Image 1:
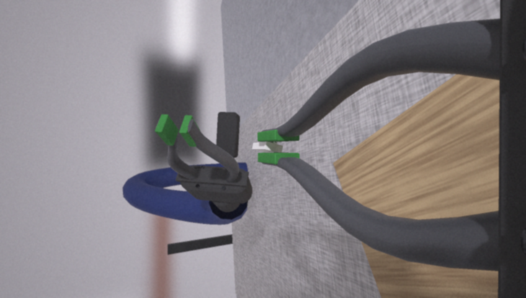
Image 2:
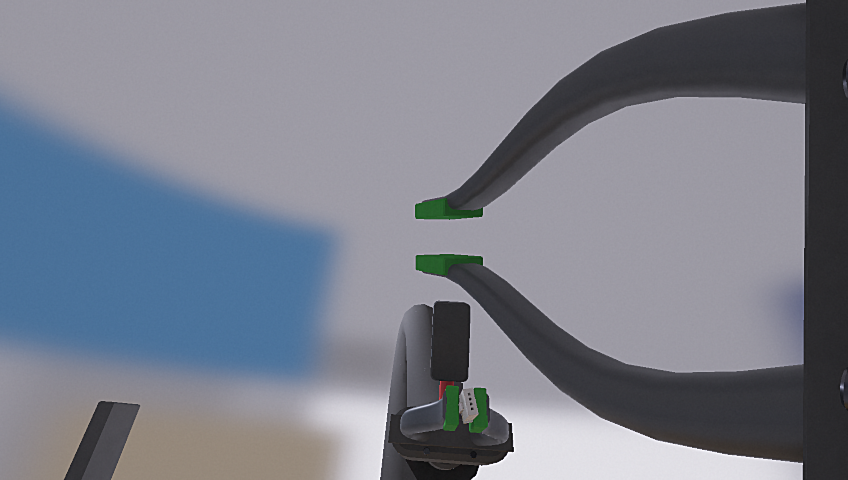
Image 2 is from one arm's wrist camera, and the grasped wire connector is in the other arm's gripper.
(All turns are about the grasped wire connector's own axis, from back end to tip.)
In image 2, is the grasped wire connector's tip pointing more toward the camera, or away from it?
Toward
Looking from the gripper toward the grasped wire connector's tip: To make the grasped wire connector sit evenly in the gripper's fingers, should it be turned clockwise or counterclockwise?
Counterclockwise
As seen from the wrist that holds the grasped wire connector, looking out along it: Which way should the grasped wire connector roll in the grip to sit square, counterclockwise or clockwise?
Counterclockwise
